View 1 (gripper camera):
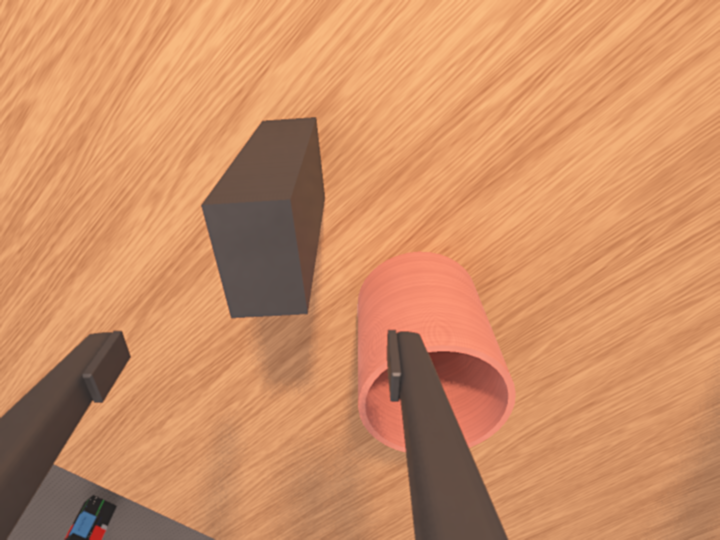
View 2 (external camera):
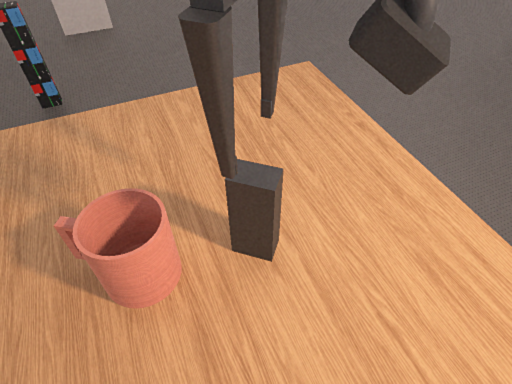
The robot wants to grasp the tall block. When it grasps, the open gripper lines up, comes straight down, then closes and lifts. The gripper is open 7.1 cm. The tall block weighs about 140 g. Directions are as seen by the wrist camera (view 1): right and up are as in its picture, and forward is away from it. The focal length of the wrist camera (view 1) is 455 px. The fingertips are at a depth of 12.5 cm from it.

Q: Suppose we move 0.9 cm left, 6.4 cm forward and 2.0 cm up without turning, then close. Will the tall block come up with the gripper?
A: Yes.

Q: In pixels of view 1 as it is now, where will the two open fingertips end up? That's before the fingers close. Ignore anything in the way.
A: (186, 270) and (357, 269)

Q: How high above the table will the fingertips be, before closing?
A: 9.0 cm

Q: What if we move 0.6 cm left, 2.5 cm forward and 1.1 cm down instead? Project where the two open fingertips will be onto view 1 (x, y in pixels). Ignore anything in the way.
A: (147, 364) and (363, 363)

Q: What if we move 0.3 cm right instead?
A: (140, 343) and (399, 342)

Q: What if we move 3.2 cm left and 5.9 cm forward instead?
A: (122, 319) and (298, 318)
